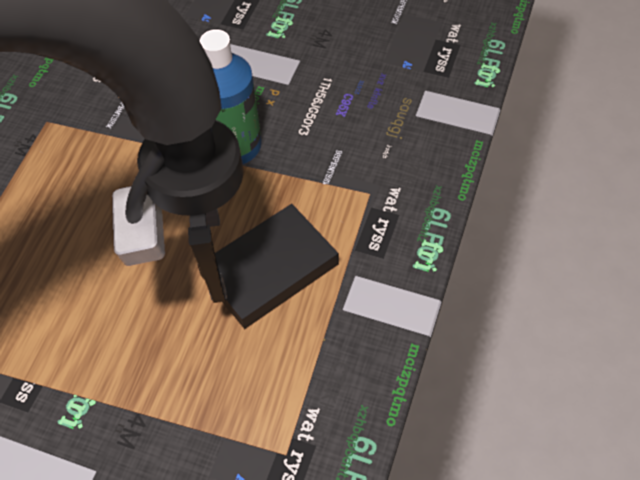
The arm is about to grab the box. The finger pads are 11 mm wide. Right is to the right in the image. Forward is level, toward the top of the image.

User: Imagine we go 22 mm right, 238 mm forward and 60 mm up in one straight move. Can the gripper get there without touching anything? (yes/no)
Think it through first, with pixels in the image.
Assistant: Path of the gripper's tip: (215, 258) to (244, 31)
Height above the table: 56 mm to 116 mm
After 106 mm, a finger hits the bottle at (224, 97).
Answer: no
